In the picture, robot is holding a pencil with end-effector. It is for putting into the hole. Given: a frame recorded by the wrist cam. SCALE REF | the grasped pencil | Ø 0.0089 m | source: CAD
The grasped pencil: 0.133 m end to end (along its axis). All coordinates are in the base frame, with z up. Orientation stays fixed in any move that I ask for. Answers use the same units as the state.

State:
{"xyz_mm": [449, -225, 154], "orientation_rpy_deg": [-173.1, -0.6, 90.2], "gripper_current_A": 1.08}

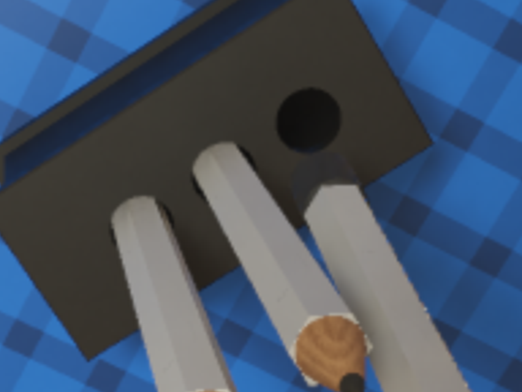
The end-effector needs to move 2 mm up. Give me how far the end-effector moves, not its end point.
[0, 0, 2]
